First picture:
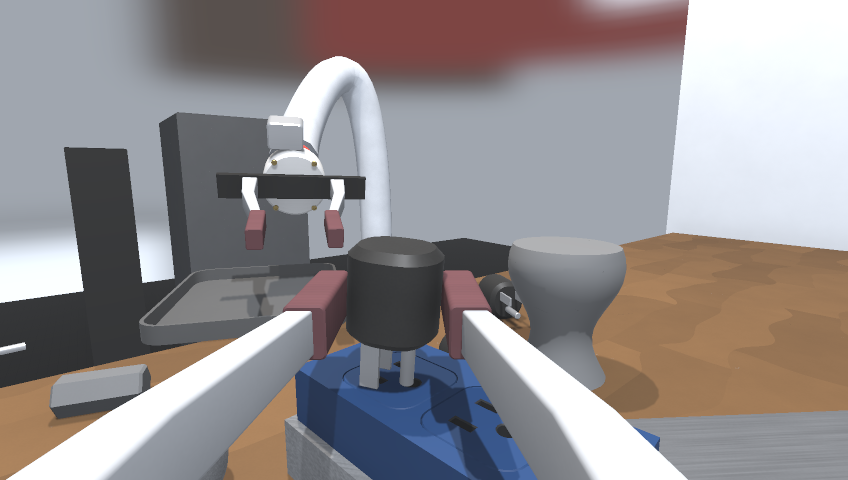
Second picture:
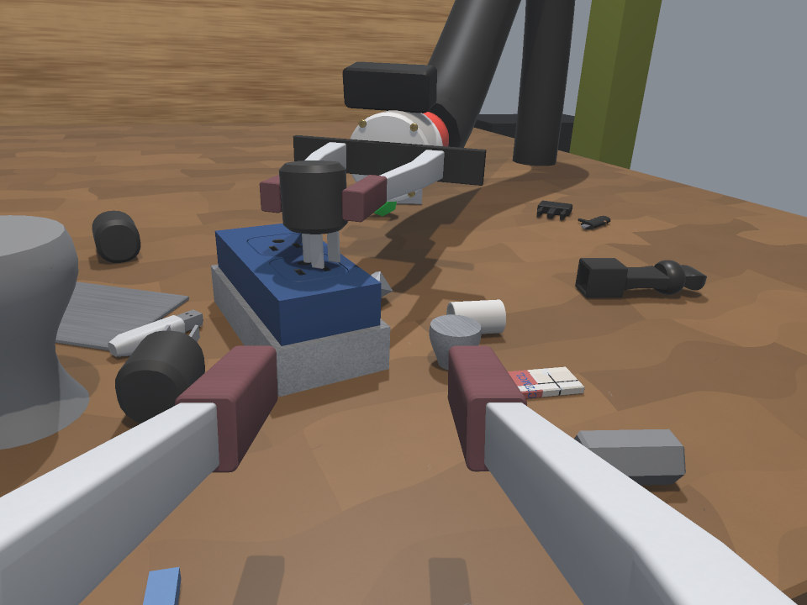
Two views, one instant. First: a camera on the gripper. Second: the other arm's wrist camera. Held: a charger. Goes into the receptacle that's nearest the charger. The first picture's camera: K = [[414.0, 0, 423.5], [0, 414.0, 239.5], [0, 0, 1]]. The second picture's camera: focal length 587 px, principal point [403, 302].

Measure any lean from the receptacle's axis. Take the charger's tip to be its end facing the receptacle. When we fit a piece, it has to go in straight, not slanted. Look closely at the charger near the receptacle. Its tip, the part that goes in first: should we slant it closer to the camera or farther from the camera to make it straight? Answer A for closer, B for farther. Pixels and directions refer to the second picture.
B
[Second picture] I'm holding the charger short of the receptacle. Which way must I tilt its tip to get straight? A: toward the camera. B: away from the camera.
B
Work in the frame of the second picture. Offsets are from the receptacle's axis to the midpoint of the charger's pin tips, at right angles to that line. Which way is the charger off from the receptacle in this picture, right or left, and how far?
Right, 4.6 mm
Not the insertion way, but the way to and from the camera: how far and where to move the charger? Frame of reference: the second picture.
2.1 mm closer to the camera
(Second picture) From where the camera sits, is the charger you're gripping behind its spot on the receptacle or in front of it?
Behind
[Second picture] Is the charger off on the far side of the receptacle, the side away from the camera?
Yes
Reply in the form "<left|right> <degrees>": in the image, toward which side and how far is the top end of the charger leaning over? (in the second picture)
left 1.9
